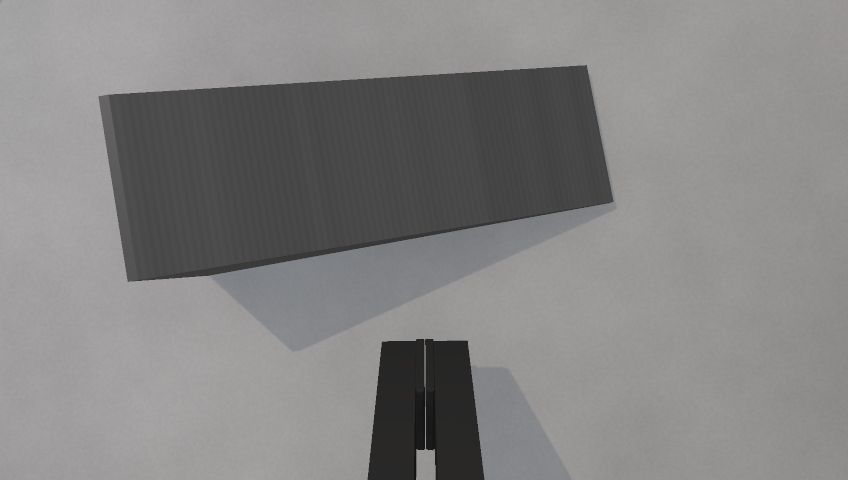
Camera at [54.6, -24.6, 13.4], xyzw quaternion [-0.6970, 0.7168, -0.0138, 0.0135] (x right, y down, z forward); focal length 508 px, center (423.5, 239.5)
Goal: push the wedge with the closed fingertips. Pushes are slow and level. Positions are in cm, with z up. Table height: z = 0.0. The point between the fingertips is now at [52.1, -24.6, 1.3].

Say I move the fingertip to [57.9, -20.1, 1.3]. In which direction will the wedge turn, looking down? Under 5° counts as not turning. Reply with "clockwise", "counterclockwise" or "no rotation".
clockwise

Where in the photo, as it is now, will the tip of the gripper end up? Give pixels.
[231, 126]

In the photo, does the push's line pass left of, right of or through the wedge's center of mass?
Left of it

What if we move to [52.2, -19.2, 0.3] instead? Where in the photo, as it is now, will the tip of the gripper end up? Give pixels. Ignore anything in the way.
[214, 360]

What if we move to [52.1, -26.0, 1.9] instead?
[488, 371]

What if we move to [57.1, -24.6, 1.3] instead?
[419, 158]

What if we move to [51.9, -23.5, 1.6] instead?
[376, 377]
